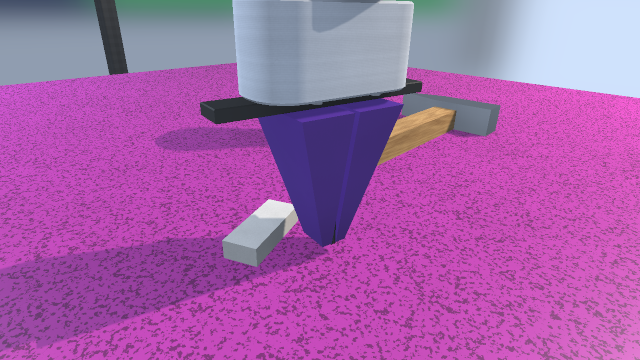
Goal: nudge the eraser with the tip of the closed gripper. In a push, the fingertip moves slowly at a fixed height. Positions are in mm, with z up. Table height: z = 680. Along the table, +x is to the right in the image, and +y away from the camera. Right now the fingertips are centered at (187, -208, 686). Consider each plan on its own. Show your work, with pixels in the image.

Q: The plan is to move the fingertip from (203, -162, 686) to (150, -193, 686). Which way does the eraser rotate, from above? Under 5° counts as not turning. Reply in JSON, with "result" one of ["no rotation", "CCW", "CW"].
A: Center of mass: (263, 229)
Path: (346, 199) to (261, 222)
Looking along the push, its line passes 7 mm right of the center of mass.
Pushing on the right turns it counterclockwise.
Answer: {"result": "CCW"}

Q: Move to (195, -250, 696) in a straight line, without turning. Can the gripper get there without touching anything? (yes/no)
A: Path of the gripper's tip: (323, 236) to (340, 270)
Height above the table: 6 mm to 16 mm
Nothing is in the way.
Answer: yes
